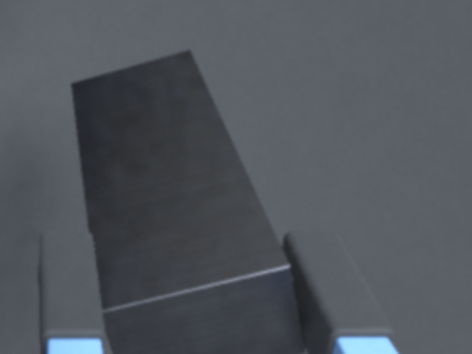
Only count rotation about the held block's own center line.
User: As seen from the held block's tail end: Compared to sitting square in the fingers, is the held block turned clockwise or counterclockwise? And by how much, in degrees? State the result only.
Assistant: 17° counterclockwise

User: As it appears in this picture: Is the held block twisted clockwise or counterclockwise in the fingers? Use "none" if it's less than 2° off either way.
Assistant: Counterclockwise

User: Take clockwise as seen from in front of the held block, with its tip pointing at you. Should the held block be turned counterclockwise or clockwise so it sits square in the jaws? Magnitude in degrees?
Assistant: 17° counterclockwise

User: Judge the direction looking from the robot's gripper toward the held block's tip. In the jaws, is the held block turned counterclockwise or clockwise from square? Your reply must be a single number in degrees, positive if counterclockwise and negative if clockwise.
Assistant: 17
